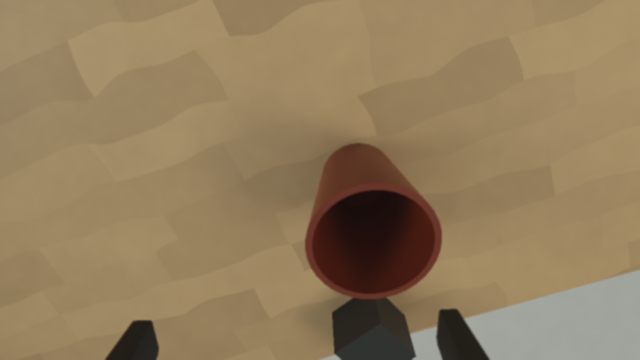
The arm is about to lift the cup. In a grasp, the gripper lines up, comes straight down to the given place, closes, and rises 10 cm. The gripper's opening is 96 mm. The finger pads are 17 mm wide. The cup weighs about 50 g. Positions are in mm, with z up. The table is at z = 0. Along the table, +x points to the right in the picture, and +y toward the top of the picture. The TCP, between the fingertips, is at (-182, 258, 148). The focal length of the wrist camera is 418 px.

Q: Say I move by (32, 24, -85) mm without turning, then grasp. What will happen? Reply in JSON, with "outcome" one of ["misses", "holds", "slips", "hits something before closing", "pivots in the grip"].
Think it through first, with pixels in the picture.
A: Open fingertips: (270, 170) and (461, 163)
Their height above the table: 63 mm
Way in: clear.
The fingers overlap it by 20 mm from their tips.
They meet a corner or a slope.
That's too steep for friction to hold.
Answer: {"outcome": "slips"}

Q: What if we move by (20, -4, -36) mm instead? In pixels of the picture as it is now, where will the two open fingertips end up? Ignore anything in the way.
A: (235, 277) and (461, 269)
